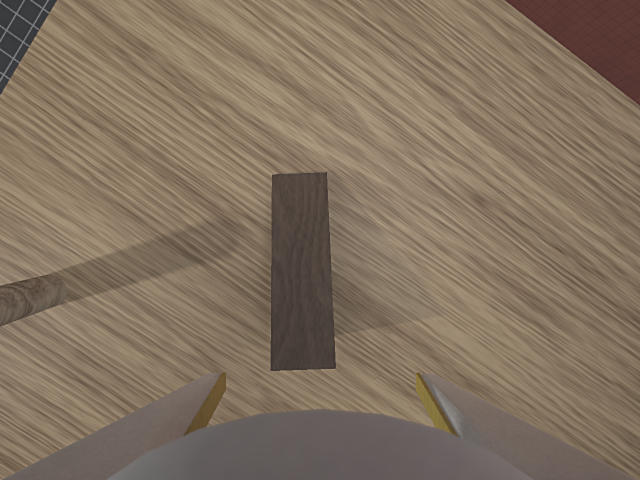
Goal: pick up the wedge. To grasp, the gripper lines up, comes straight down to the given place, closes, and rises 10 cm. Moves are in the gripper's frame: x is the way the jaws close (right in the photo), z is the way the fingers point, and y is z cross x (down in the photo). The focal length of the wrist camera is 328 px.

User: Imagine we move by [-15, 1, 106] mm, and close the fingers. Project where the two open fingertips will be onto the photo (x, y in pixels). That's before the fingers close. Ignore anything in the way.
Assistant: [250, 294] and [343, 294]

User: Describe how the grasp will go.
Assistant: It's held firmly, and lifts cleanly.

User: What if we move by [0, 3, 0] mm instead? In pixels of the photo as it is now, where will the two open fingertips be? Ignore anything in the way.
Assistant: [226, 389] and [415, 389]

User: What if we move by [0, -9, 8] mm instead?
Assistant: [232, 341] and [409, 341]

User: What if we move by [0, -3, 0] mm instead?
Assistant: [226, 372] and [415, 372]

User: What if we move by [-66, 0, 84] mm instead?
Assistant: [151, 302] and [254, 303]
